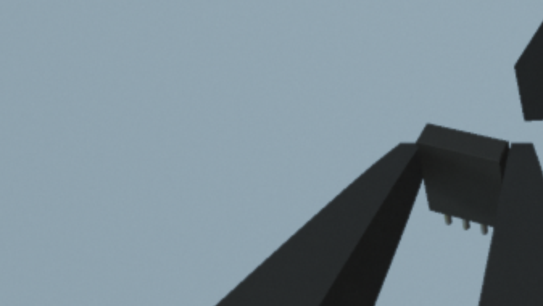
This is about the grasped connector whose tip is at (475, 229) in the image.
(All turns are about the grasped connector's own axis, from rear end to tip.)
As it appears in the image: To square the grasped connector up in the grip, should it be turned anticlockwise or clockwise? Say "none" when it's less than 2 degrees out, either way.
Anticlockwise
